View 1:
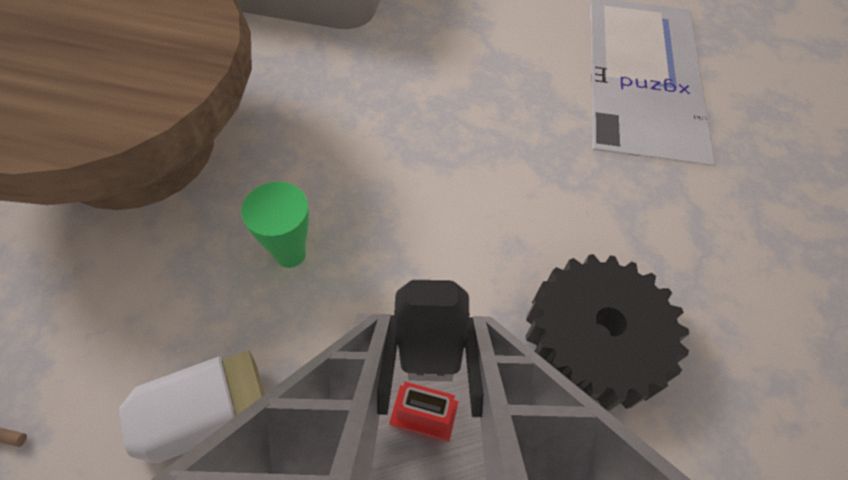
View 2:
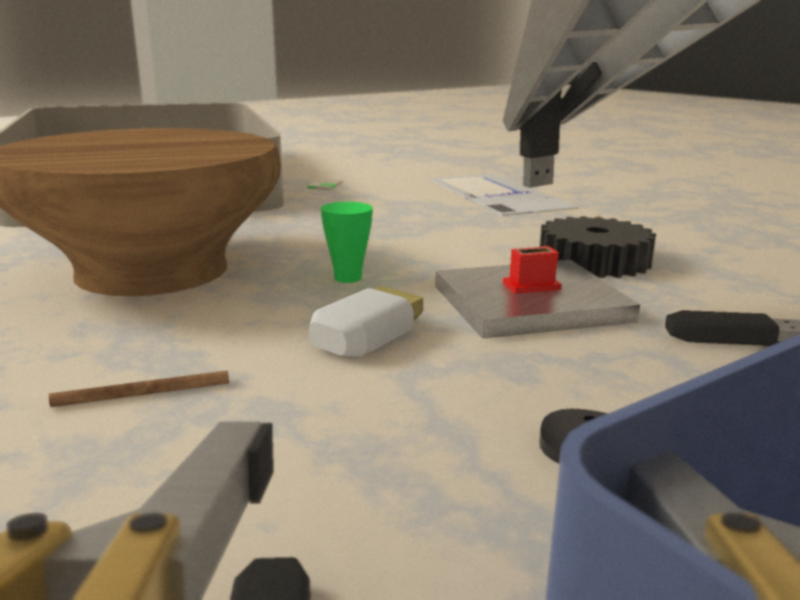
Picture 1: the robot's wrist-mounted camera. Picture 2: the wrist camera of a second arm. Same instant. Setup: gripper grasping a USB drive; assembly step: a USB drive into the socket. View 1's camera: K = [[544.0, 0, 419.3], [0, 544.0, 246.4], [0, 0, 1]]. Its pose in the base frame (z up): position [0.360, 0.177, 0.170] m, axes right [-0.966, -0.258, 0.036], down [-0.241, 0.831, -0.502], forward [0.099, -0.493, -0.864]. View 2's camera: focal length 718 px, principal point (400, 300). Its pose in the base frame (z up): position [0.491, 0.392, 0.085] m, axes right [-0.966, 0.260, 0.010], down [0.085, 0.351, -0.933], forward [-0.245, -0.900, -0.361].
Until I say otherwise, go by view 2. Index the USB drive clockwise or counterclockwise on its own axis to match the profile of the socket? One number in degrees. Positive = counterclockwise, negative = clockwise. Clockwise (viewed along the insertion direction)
-13
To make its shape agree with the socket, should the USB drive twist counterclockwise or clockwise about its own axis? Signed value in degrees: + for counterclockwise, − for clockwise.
-13
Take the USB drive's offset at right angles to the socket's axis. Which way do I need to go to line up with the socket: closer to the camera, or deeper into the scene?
Closer to the camera.
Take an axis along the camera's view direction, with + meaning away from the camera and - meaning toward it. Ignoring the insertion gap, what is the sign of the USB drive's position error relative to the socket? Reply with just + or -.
+
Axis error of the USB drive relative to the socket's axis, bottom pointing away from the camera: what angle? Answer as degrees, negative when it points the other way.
+1
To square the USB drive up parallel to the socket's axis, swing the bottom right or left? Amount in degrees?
3 degrees left
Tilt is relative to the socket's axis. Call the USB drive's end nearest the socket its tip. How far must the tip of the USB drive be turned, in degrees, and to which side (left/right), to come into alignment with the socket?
3 degrees, left
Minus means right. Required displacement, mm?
-0.6 mm
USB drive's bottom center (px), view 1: (430, 373)
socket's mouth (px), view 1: (426, 402)
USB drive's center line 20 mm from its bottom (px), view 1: (431, 346)
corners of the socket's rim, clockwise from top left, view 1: (409, 389), (447, 399), (443, 415), (404, 404)
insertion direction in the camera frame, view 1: [-0.04, 0.50, 0.86]
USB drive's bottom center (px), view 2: (538, 185)
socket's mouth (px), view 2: (534, 250)
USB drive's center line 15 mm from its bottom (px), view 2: (539, 147)
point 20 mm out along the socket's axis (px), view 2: (538, 203)
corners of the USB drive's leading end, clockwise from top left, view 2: (522, 186), (546, 182), (553, 184), (529, 188)
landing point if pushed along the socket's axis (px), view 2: (533, 250)
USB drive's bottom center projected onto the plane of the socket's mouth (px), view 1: (425, 399)
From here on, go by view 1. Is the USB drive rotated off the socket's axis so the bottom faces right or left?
right
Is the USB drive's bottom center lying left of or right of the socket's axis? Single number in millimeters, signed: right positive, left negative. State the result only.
-0.1
